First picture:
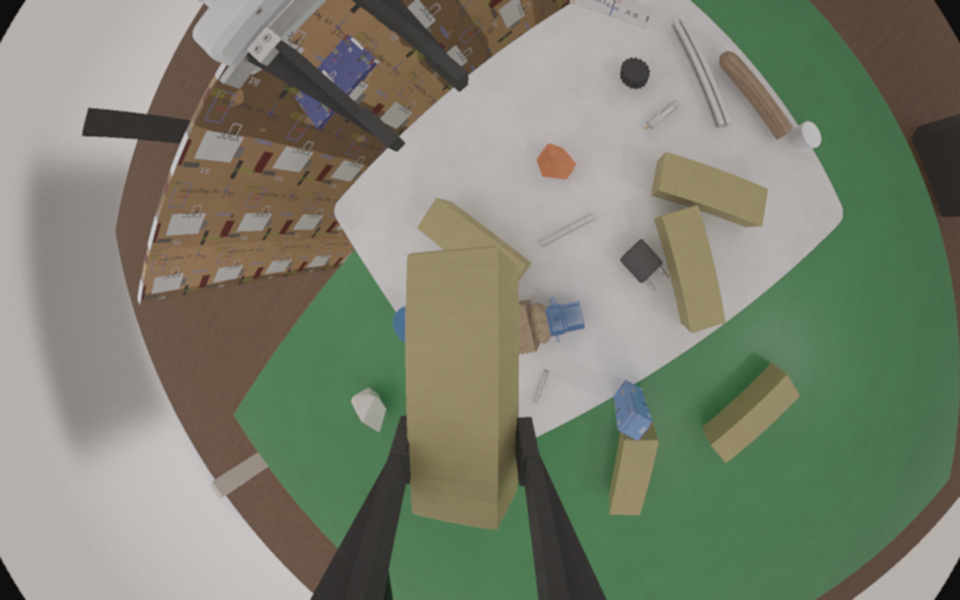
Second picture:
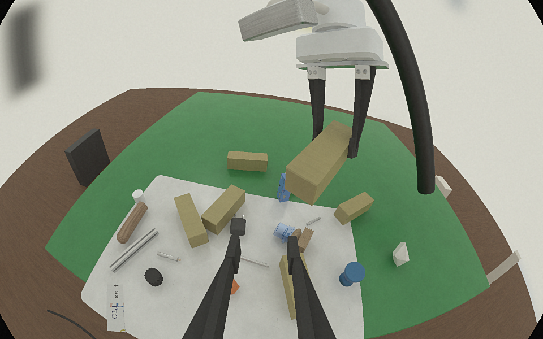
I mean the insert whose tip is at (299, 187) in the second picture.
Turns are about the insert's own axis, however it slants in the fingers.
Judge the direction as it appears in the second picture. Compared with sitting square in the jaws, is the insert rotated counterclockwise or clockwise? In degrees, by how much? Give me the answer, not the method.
clockwise, 18°

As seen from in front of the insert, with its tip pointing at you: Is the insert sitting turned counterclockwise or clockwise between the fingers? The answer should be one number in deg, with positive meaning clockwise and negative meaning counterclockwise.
+18

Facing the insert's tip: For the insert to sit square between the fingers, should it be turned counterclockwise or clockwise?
counterclockwise

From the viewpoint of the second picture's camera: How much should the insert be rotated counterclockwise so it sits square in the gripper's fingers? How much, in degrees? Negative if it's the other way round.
+18
